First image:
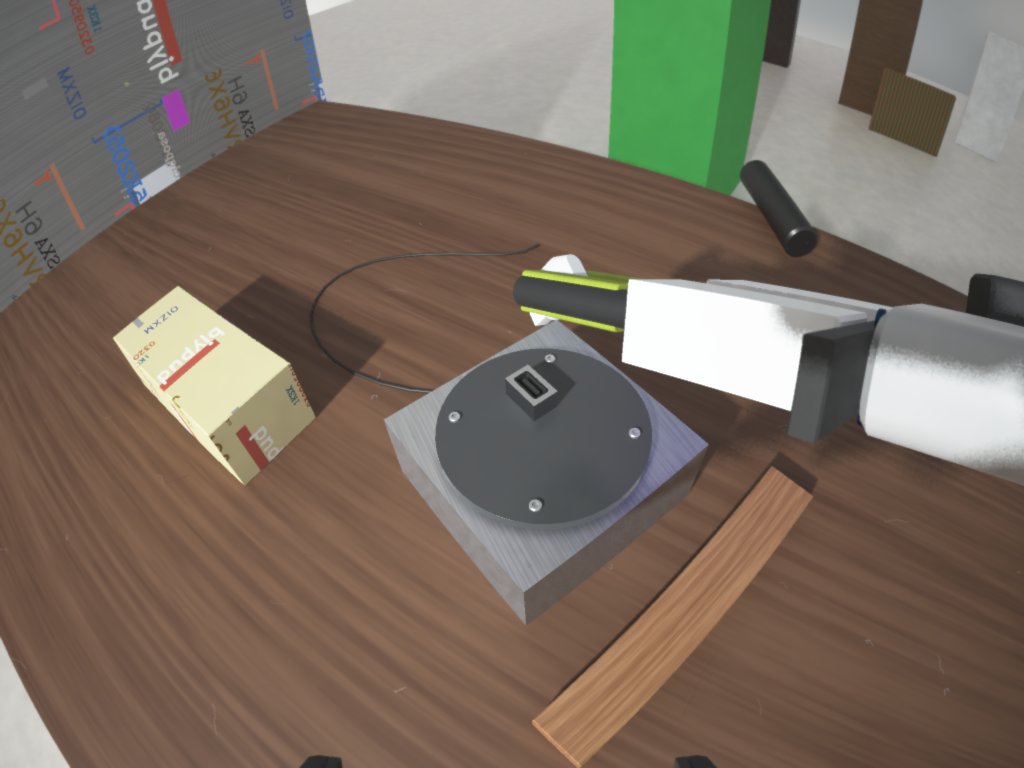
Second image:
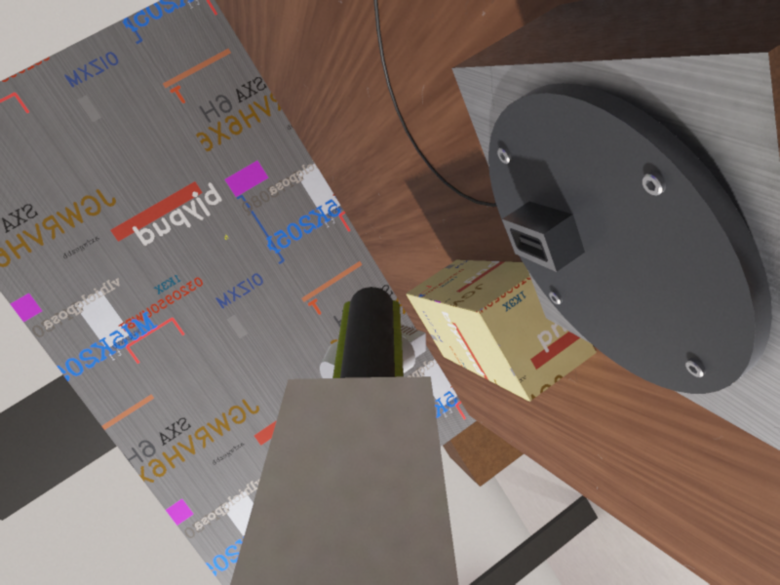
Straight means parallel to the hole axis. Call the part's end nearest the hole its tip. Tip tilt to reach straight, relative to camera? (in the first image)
11° toward the camera.
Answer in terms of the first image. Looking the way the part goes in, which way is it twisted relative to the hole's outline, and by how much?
Clockwise, 9°
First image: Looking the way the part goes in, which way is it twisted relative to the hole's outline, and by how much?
Clockwise, 9°
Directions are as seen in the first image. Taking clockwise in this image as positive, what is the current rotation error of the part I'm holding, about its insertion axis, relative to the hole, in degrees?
+9°
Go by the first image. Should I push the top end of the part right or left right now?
Left
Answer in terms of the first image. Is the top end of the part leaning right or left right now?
Right
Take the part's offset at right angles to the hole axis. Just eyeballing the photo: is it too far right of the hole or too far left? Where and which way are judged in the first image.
It's too far right.
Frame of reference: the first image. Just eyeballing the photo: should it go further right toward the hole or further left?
It should go further left.
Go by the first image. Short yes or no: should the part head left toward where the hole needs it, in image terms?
Yes
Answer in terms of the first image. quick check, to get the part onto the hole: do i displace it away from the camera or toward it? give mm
away from the camera, 2.7 mm
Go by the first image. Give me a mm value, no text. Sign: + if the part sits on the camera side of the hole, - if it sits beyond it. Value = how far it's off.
2.7
